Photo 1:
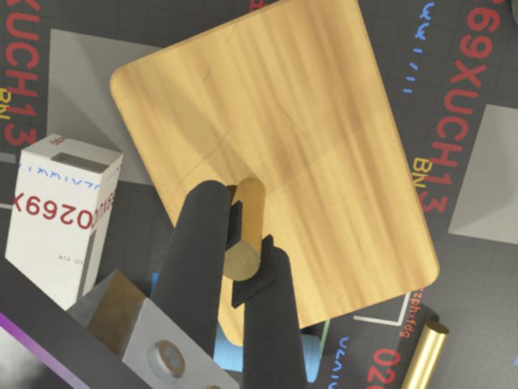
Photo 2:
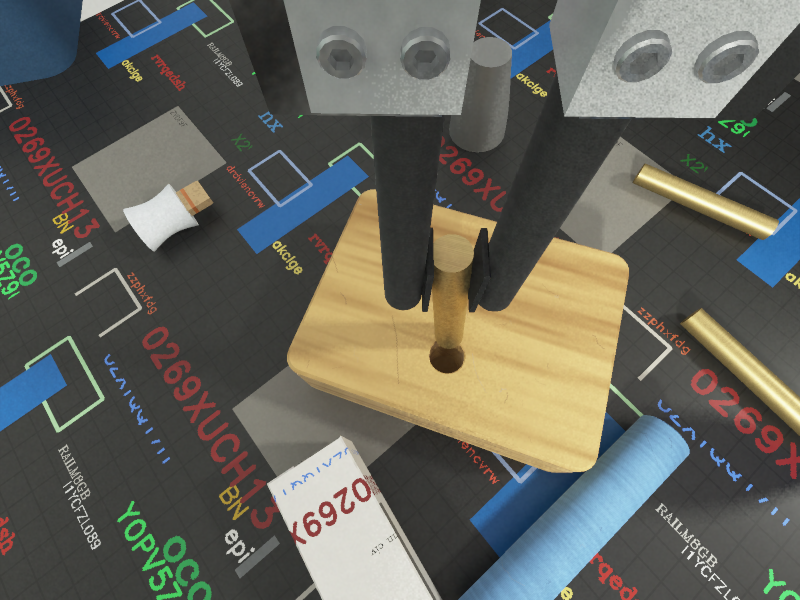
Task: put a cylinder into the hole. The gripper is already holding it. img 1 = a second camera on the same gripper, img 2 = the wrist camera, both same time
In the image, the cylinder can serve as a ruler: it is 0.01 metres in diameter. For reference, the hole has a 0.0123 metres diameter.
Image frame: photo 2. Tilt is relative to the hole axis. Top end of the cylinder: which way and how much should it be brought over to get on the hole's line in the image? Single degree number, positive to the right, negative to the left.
3.3°
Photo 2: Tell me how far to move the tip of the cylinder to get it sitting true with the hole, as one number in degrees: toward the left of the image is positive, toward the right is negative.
3.3°
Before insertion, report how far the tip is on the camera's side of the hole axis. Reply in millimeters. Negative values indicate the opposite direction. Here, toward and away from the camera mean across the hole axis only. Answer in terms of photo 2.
-7
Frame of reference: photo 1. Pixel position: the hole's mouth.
[233, 202]
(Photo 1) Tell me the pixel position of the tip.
[251, 191]
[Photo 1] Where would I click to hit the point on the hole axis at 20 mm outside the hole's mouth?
[229, 223]
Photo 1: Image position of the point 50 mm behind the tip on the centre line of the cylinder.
[241, 244]
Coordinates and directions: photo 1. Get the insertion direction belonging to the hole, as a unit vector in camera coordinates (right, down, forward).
[0.01, -0.31, 0.95]
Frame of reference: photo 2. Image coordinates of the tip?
[448, 335]
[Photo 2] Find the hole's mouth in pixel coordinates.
[446, 355]
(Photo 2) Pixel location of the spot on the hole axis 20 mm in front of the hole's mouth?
[450, 339]
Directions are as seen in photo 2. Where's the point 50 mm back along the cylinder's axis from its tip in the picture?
[451, 272]
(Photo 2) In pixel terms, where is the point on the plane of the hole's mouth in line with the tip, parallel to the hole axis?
[448, 335]
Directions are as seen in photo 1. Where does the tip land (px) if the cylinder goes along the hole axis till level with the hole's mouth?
[251, 191]
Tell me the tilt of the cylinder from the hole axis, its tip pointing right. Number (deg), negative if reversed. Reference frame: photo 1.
2.0
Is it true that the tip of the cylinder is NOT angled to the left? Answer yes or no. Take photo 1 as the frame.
yes
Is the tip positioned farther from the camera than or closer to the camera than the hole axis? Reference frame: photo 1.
closer
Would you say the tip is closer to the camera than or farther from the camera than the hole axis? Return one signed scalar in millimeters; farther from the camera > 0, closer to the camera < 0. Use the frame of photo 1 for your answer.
-5
